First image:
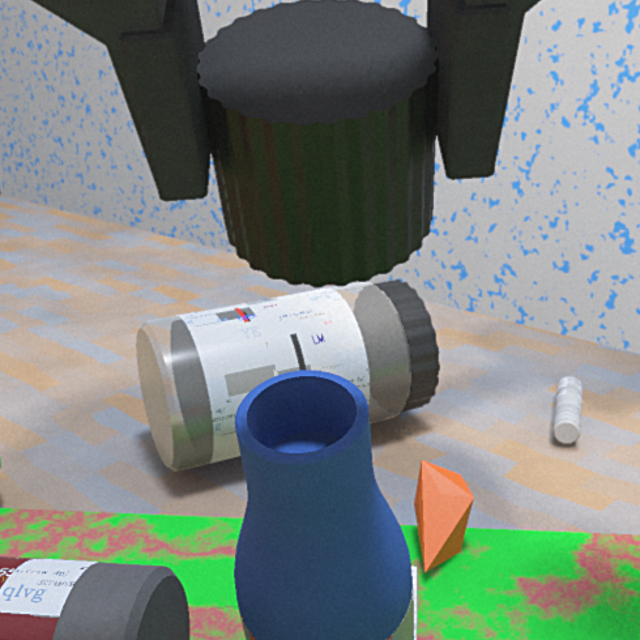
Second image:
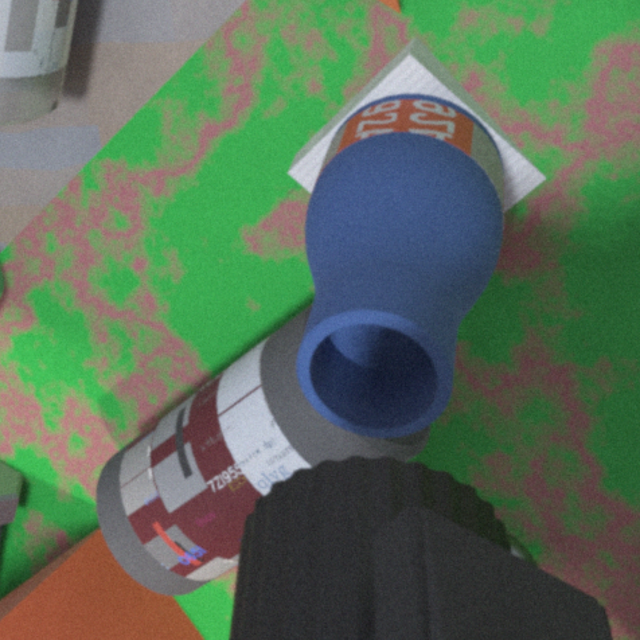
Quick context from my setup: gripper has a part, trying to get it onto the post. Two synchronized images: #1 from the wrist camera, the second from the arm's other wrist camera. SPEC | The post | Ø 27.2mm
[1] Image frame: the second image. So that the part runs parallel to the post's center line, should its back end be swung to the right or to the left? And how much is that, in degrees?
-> 8° left
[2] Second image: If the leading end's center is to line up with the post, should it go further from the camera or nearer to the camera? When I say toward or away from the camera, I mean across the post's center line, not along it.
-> further
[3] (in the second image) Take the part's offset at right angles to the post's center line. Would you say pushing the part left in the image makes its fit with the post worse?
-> No
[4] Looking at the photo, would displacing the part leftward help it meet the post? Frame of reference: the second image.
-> Yes
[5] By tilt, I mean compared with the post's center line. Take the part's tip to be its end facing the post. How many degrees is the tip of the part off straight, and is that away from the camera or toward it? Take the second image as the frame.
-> 3°, toward the camera
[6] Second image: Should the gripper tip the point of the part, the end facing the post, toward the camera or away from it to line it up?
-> Away from it
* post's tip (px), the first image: [301, 412]
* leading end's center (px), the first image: [328, 215]
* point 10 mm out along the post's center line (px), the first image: [296, 375]
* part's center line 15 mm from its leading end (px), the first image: [323, 140]
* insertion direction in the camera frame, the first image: [0.07, 0.78, 0.62]
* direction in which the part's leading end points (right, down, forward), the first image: [0.05, 0.68, 0.73]
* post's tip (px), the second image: [372, 377]
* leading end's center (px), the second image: [373, 551]
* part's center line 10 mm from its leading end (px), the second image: [374, 619]
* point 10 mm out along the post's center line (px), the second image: [365, 415]
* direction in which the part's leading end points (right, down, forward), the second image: [0.10, -0.50, 0.86]
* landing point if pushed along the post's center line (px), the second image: [406, 347]
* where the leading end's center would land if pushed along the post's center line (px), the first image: [346, 410]
